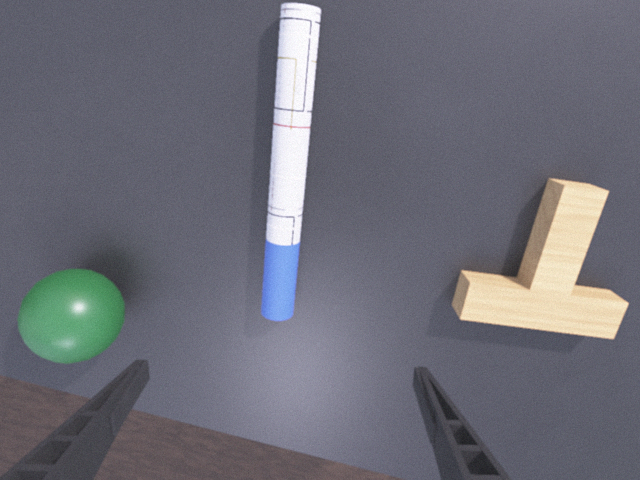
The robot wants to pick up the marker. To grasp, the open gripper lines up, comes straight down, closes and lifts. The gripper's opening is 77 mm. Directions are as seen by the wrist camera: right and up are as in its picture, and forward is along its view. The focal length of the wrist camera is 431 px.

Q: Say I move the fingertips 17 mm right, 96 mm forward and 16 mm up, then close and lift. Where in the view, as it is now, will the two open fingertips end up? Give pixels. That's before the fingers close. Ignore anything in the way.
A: (255, 282) and (405, 286)

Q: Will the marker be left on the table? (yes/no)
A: no
